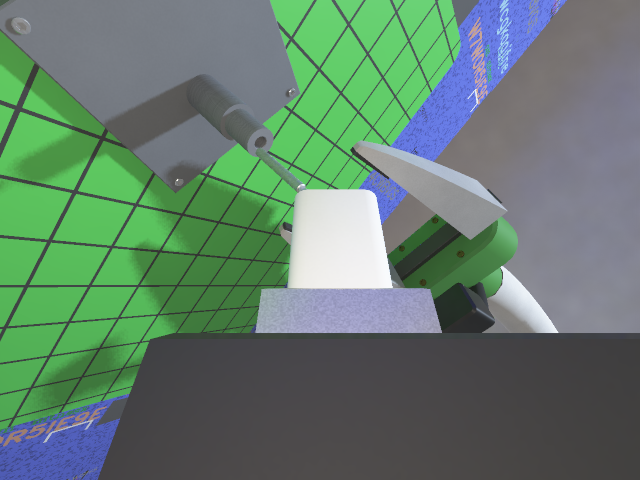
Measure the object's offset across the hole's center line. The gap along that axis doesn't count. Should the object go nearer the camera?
No

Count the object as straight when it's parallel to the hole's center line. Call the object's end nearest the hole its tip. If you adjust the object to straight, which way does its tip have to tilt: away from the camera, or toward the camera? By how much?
Toward the camera, 7 degrees

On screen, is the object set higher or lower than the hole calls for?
lower
